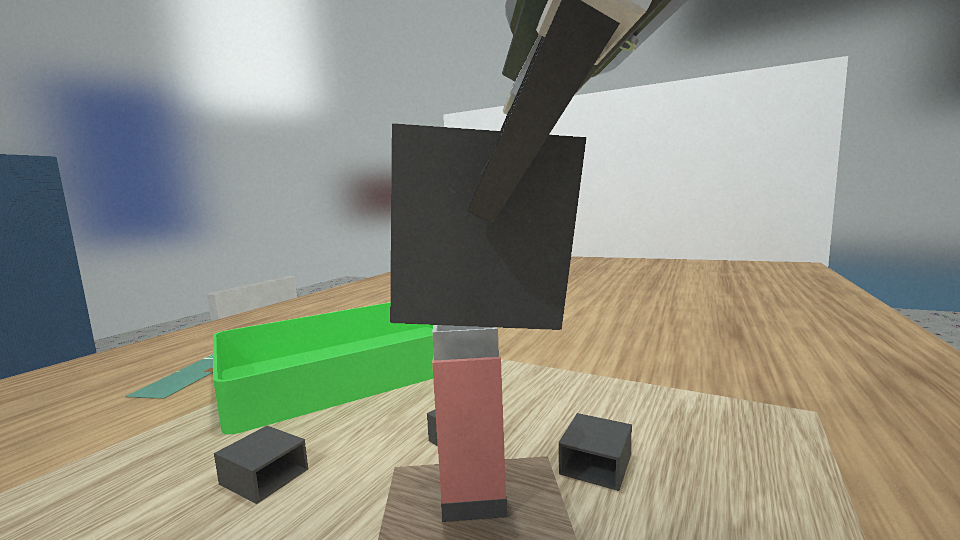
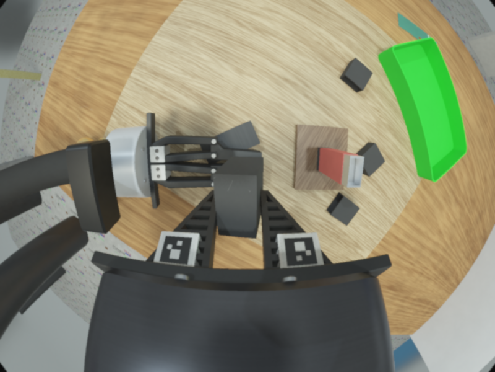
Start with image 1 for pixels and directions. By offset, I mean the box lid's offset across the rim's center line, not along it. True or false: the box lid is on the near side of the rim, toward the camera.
True
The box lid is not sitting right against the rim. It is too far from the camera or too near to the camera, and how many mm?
Too near to the camera, by 88.9 mm.
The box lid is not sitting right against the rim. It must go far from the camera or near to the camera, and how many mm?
Far from the camera, by 88.9 mm.
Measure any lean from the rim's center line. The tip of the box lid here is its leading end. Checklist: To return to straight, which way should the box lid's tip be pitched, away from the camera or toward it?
The tip should be pitched 6.7° toward the camera.
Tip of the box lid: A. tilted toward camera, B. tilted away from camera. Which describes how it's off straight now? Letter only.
B
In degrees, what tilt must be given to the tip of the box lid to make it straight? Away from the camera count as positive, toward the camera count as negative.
-6.7°
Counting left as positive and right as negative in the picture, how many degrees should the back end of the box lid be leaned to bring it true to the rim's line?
6.0°
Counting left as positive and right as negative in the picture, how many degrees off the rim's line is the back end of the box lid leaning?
-6.0°
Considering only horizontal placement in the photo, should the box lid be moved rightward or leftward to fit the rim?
It should be moved leftward.
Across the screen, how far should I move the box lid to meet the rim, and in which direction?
3.0 mm to the left
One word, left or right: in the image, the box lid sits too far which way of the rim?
right
